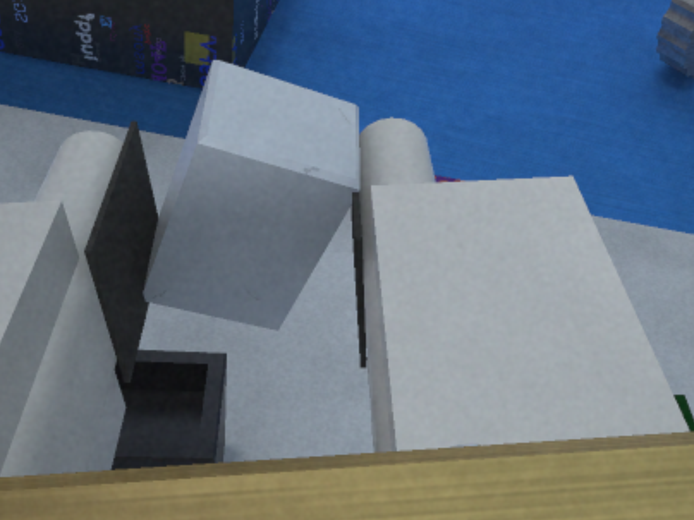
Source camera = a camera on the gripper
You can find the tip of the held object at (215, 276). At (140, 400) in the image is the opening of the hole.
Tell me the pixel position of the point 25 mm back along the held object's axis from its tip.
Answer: (279, 136)
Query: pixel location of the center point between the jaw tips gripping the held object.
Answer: (251, 179)
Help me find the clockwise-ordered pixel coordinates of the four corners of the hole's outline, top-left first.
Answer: (87, 359), (208, 363), (197, 444), (65, 440)
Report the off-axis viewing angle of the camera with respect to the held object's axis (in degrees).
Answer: 40°
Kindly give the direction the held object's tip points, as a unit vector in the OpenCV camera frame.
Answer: [-0.41, 0.64, 0.65]
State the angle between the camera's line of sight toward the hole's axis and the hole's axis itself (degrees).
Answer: 37°
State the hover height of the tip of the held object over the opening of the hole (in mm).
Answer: 24.8 mm
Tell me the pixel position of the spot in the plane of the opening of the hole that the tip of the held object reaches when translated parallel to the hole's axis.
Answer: (214, 398)
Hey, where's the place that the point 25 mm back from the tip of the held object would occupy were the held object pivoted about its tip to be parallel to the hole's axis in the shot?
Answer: (217, 107)
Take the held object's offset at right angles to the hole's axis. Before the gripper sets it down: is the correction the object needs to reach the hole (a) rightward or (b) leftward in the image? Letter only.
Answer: b
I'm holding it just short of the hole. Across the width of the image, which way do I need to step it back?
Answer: To the left.
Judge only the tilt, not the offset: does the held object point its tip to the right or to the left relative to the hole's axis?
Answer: Left
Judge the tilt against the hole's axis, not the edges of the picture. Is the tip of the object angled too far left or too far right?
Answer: Too far left
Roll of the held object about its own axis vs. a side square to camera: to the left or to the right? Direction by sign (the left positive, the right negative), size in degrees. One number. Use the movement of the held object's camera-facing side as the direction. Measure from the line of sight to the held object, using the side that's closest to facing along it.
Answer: -13
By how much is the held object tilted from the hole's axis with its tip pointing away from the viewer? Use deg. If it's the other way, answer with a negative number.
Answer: 9
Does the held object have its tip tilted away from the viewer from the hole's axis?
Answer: Yes
